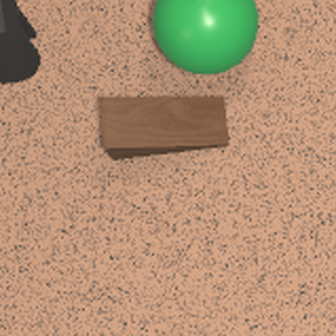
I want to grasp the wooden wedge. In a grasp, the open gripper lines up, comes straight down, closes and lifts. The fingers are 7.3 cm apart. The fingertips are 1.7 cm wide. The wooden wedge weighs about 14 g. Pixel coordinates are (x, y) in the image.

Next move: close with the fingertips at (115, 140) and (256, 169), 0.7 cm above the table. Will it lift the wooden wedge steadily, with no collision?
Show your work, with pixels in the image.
Way in: a finger hits the wooden wedge at (103, 119).
Answer: No
